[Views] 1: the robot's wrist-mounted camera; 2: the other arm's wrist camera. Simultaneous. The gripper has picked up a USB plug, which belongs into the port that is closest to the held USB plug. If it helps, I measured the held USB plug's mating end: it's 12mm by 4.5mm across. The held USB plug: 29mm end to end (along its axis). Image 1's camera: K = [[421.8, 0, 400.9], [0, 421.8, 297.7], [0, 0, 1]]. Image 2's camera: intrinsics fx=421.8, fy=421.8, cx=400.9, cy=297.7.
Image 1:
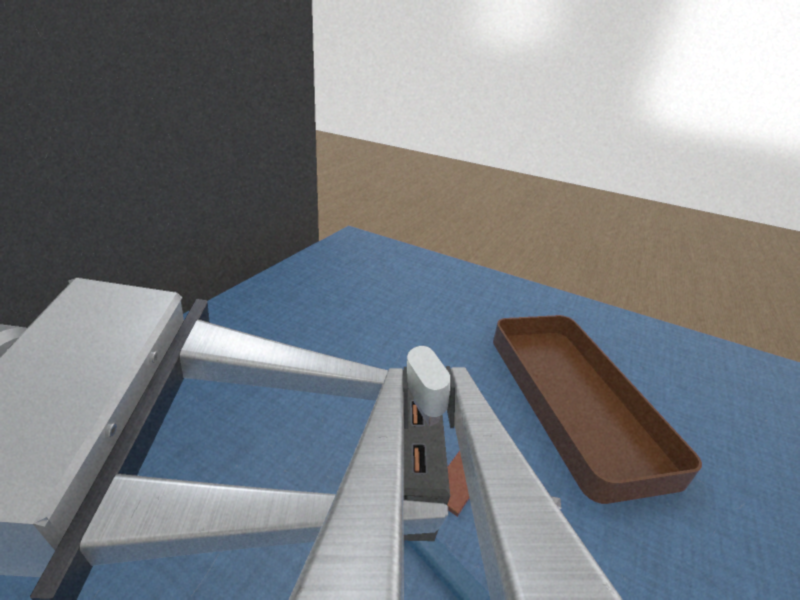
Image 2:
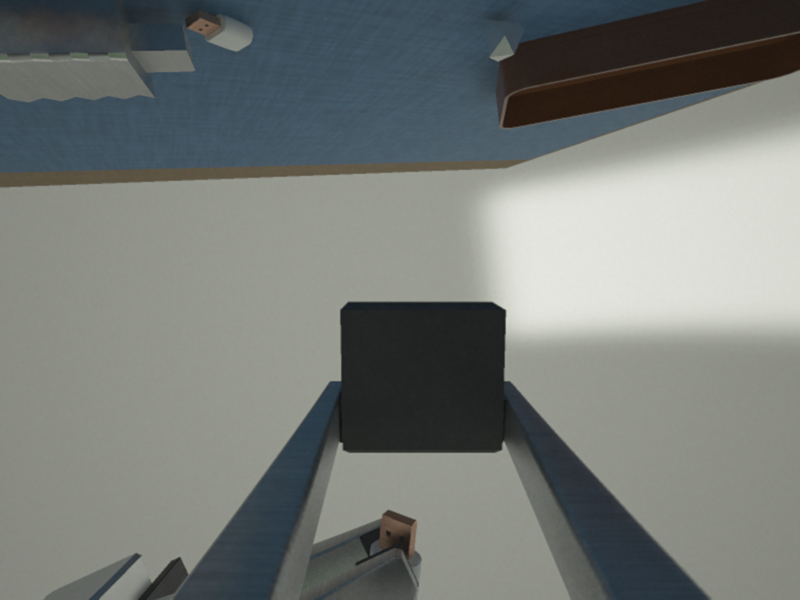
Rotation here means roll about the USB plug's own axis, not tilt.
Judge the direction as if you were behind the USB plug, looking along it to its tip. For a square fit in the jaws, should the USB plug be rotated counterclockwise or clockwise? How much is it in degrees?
28 degrees clockwise
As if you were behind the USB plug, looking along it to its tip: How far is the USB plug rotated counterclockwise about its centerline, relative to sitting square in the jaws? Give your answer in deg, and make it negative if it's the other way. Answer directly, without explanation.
28
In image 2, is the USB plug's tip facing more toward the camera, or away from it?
Toward
